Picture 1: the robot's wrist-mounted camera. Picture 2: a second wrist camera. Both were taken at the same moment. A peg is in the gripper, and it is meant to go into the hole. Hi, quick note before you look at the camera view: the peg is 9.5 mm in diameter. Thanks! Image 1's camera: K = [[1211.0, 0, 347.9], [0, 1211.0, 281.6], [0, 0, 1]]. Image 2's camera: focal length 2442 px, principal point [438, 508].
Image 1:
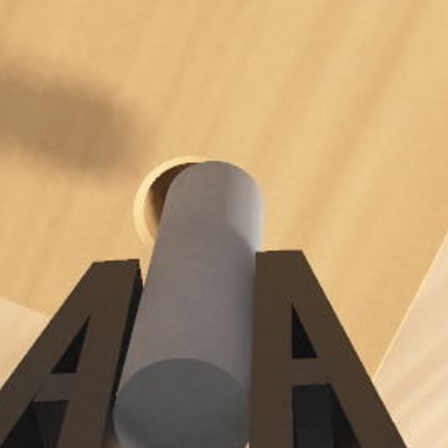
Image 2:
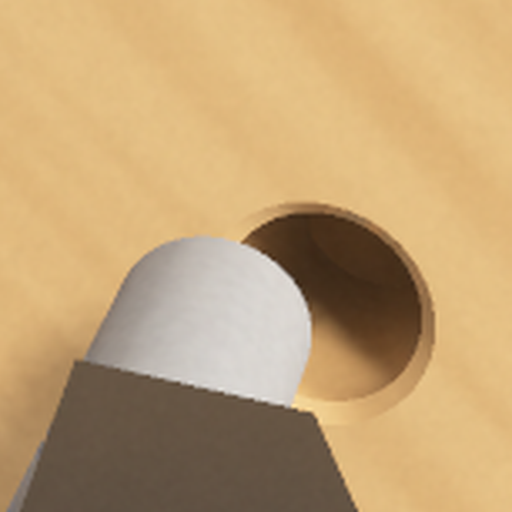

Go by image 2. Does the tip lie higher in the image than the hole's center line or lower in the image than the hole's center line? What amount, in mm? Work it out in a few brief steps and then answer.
Tip at [213, 326], hole at [316, 316]
Gap along the axis ≈ 9.8 mm
Pushed straight in, it lands at [271, 245]
Its miss has a component of 67.0 px up in the image
Scale that way ≈ 17.94 px/mm
Offset = 67.0 / 17.94 = 3.7 mm
Answer: Higher, 3.7 mm
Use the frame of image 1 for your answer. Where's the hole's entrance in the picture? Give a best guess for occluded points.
[194, 214]
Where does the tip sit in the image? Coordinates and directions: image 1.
[214, 207]
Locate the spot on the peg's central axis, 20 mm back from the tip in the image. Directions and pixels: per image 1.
[201, 298]
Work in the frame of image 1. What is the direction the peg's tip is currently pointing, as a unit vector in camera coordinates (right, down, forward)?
[-0.04, -0.43, 0.90]
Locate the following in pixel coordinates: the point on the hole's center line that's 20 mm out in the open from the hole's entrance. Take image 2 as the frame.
[197, 503]
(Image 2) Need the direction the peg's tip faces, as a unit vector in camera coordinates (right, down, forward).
[0.13, -0.54, 0.83]
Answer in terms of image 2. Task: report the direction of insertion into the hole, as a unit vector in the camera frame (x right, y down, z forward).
[0.22, -0.48, 0.85]
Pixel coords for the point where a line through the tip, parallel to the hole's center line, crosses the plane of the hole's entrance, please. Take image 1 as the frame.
[218, 181]
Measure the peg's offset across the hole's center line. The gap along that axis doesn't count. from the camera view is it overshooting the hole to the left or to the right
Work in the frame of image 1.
to the right
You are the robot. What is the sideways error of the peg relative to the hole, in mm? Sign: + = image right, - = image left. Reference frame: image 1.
+1.9 mm
